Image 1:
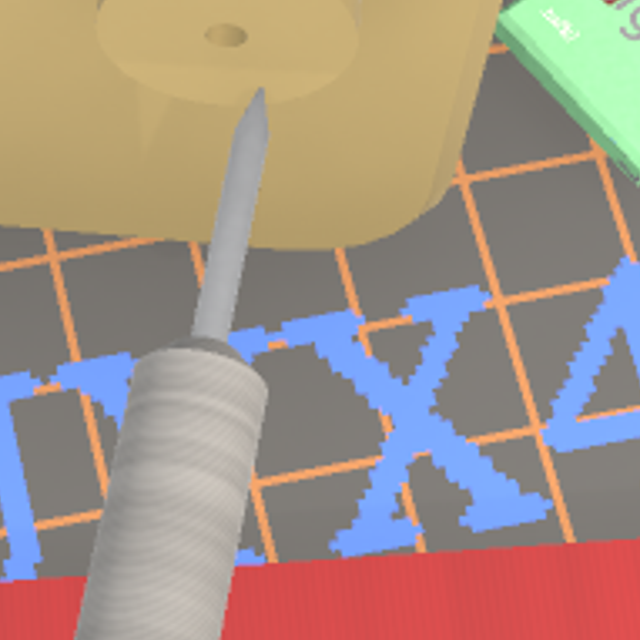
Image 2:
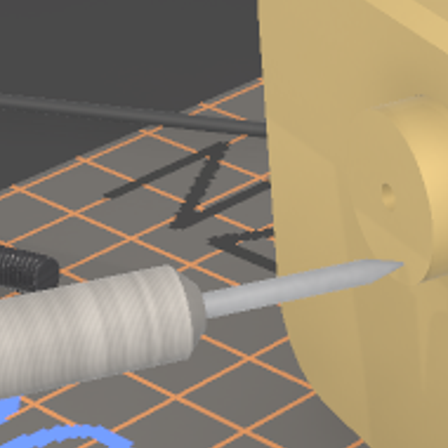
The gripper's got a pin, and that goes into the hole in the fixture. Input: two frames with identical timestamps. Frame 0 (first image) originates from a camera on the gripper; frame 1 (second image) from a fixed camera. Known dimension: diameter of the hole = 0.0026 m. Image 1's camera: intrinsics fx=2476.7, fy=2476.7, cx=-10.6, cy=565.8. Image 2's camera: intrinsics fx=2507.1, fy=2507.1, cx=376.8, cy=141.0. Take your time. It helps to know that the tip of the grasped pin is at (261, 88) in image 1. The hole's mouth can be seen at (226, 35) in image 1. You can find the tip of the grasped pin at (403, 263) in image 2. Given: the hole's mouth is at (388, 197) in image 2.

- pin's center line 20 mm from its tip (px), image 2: (190, 309)
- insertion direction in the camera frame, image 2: [0.88, -0.24, 0.41]
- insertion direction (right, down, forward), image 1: [0.12, -0.93, 0.35]
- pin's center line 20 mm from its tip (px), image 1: (203, 364)
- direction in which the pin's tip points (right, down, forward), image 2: [0.92, -0.18, 0.34]
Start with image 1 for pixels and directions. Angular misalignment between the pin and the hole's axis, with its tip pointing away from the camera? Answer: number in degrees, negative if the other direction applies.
1
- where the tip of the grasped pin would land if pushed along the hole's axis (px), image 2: (404, 263)
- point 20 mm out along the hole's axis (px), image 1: (197, 326)
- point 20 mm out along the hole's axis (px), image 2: (183, 255)
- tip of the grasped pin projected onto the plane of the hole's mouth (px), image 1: (261, 86)
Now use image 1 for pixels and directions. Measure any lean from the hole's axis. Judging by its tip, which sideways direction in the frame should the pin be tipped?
Left
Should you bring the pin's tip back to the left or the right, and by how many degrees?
The left, 6°
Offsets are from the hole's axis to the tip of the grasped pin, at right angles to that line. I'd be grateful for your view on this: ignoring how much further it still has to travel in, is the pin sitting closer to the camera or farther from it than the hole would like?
farther
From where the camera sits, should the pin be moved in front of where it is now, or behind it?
in front
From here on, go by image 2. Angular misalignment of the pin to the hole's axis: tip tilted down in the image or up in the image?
down
